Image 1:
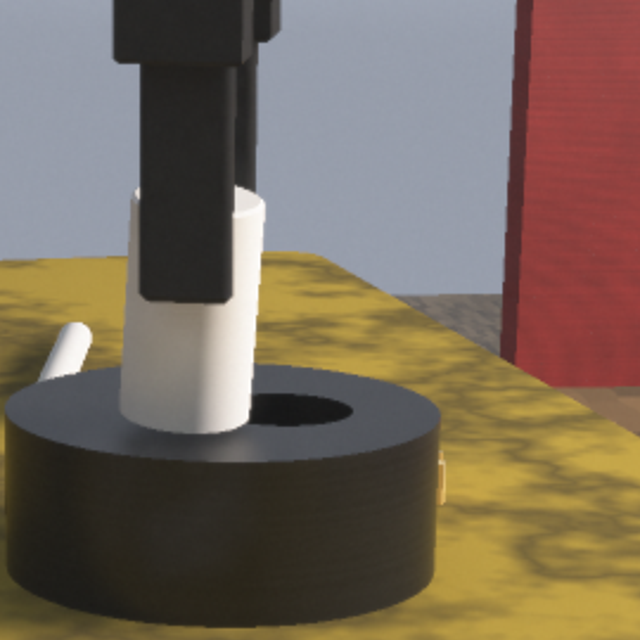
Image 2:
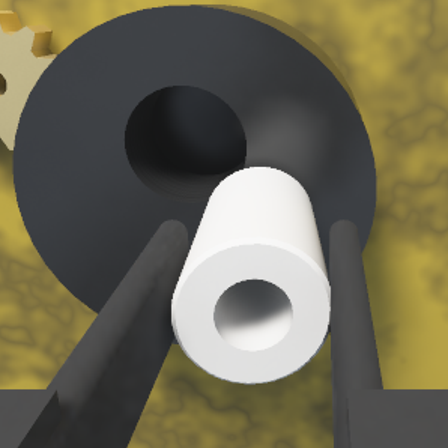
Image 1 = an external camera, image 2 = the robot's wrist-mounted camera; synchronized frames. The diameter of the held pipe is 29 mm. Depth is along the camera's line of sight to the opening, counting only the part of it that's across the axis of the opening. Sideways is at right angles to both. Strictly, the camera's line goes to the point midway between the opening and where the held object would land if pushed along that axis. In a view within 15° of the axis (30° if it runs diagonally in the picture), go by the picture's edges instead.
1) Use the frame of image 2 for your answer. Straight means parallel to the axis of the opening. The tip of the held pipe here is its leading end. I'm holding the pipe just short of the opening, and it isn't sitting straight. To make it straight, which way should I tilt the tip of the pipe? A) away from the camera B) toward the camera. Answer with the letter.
B
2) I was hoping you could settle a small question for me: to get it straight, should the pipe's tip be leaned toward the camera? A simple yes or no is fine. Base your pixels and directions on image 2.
Yes
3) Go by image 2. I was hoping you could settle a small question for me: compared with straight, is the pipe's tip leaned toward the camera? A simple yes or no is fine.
No
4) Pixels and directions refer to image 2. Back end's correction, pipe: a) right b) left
b
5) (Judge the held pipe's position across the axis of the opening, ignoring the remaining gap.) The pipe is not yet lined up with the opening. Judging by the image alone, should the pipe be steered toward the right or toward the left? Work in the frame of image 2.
Toward the left
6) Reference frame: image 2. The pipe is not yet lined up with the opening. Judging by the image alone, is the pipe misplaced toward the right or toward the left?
Toward the right
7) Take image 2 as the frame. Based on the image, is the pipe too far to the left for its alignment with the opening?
No
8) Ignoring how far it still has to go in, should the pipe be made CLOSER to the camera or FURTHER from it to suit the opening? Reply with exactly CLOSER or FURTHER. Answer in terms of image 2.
CLOSER
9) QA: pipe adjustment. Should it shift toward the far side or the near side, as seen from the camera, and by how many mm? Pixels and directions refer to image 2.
Near side, 8 mm
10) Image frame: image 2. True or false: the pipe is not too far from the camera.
False
